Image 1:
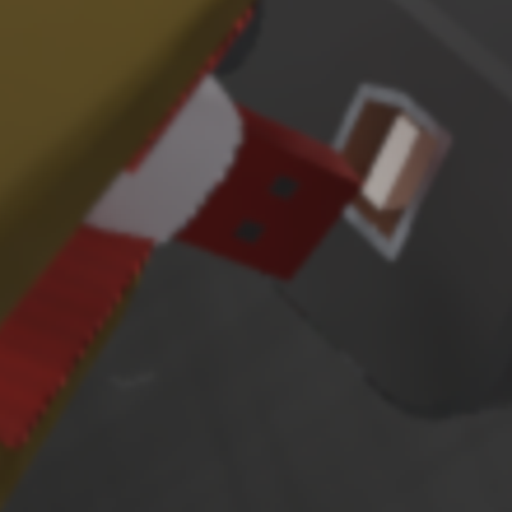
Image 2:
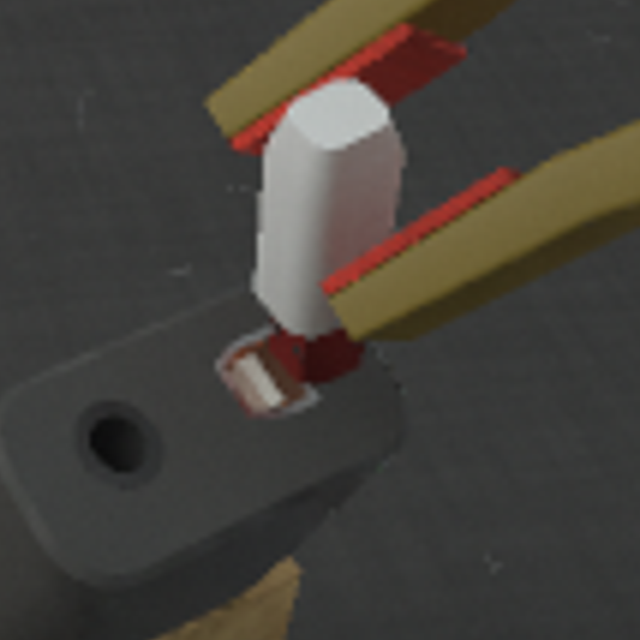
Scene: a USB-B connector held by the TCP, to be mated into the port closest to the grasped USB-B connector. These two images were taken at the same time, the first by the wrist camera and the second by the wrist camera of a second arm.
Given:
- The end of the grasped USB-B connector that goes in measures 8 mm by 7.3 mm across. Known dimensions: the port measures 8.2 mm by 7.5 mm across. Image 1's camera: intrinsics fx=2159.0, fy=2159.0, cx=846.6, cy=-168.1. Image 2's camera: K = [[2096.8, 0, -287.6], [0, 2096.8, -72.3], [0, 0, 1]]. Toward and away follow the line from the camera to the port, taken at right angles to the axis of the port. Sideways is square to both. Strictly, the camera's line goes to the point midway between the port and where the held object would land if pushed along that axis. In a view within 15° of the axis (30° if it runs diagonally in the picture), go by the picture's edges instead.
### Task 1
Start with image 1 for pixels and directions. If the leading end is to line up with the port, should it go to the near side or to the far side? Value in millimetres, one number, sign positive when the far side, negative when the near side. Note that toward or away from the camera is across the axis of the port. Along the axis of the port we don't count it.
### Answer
0.6

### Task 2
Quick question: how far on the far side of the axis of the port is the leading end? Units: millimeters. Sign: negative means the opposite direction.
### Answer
-0.6

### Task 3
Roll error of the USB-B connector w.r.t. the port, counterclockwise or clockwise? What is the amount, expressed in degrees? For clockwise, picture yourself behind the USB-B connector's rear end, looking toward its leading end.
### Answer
Clockwise, 1 degree
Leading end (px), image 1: [305, 204]
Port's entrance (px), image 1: [382, 162]
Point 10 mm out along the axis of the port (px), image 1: [272, 166]
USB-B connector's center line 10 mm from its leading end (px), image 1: [193, 156]
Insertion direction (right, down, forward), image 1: [0.54, 0.10, 0.83]
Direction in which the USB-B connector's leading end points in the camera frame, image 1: [0.52, 0.43, 0.74]
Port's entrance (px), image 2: [263, 377]
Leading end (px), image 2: [311, 355]
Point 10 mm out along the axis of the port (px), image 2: [297, 338]
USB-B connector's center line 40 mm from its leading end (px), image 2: [337, 121]
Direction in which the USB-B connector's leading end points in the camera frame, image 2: [0.13, 0.72, 0.68]
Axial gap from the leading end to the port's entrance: 7.6 mm
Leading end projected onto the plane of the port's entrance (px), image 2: [285, 384]
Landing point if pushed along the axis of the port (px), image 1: [388, 199]

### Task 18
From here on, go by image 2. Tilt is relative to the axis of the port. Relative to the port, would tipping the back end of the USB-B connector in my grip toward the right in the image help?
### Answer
Yes

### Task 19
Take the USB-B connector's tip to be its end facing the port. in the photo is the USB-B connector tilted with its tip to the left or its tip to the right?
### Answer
right
